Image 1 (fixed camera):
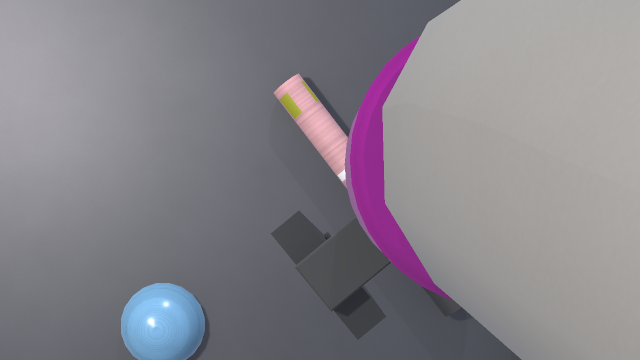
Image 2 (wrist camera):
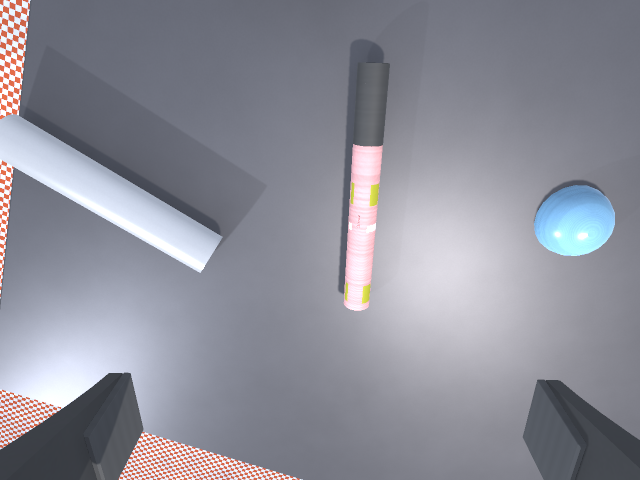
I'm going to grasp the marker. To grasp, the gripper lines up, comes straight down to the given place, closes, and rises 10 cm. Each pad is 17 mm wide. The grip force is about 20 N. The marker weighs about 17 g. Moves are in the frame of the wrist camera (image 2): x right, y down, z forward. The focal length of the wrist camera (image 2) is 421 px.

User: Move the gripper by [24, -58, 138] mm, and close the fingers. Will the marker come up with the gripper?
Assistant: No.

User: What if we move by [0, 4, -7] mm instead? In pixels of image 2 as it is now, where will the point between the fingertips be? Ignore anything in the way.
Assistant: [331, 438]

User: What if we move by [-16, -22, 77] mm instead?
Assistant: [287, 274]

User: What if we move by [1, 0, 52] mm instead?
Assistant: [328, 345]
